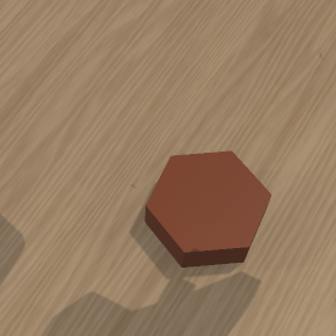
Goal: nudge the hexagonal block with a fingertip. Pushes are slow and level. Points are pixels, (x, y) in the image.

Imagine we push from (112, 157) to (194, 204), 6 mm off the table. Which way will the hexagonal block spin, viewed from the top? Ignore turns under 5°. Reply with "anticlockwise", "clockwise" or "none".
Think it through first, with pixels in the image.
In the image, it goes mostly right.
The center of mass is at (207, 208).
The push's line passes through the center of mass.
Pushing right, through the center of mass, slides it with almost no turn.
Answer: none
